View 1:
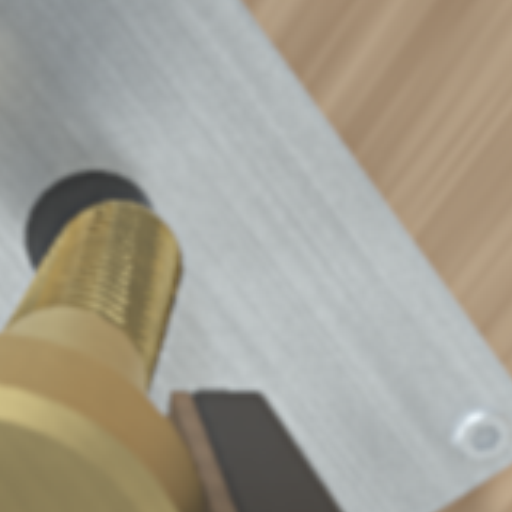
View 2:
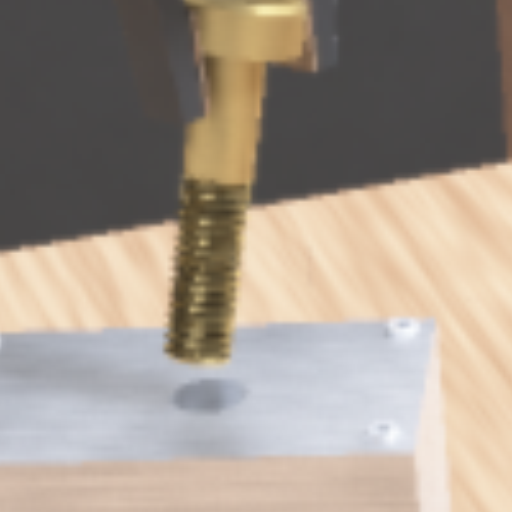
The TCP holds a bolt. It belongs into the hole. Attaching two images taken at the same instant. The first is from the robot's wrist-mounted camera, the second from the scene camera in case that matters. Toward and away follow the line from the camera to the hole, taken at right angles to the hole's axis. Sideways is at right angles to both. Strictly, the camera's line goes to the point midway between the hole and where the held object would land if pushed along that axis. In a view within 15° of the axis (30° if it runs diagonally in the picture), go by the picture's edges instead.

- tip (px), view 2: (196, 356)
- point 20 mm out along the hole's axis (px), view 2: (196, 287)
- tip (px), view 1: (119, 262)
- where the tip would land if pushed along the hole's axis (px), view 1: (107, 236)
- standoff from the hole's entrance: 7.8 mm
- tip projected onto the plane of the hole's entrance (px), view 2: (201, 398)
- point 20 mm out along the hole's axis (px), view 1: (120, 307)
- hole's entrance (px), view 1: (91, 235)
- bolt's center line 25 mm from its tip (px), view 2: (213, 212)
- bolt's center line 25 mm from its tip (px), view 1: (78, 354)
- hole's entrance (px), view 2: (209, 395)
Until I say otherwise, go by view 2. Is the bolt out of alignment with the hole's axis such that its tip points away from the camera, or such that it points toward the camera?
toward
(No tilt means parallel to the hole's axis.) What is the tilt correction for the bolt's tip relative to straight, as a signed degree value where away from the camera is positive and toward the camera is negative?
+8.5°
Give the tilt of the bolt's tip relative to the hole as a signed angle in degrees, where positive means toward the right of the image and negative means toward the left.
-12.8°
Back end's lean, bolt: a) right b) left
a
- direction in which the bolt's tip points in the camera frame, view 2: [-0.15, 0.91, 0.40]
